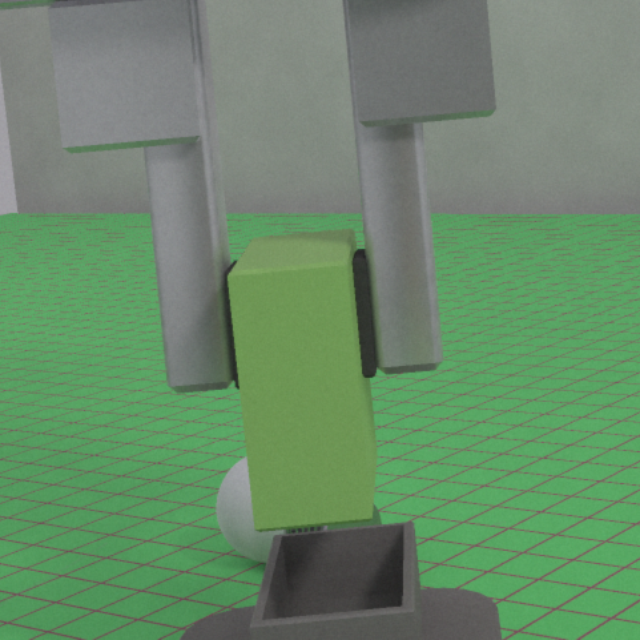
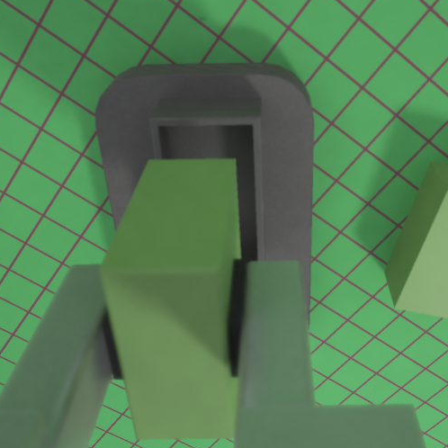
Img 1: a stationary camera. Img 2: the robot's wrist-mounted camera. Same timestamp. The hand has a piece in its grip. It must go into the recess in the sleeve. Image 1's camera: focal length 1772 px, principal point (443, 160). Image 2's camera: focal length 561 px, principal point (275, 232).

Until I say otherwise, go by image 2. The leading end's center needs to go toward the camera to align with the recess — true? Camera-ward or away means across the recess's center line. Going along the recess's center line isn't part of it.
Yes
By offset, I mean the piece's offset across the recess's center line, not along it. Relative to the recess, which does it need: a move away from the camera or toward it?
toward
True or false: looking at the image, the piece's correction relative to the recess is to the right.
True
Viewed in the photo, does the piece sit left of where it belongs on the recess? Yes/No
Yes
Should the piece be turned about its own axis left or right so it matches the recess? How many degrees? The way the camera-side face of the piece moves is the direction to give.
0°
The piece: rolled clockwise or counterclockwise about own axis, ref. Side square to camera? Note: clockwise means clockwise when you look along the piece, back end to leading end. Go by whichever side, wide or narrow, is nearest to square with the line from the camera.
Counterclockwise
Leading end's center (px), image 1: (320, 492)
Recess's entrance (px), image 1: (338, 568)
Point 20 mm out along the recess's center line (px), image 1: (324, 443)
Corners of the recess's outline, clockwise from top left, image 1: (282, 536), (404, 524), (402, 606), (261, 620)
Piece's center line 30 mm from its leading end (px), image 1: (300, 302)
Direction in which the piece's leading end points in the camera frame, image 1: [0.09, 0.99, 0.10]
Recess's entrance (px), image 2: (212, 206)
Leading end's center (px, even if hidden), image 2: (200, 235)
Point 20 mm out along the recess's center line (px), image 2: (203, 253)
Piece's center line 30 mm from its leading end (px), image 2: (180, 329)
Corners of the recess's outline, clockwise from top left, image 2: (157, 126), (252, 124), (258, 274), (177, 275)
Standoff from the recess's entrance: 12 mm
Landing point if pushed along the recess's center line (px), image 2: (205, 207)
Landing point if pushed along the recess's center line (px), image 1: (328, 570)
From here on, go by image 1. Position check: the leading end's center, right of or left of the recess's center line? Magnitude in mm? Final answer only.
Left, 1 mm
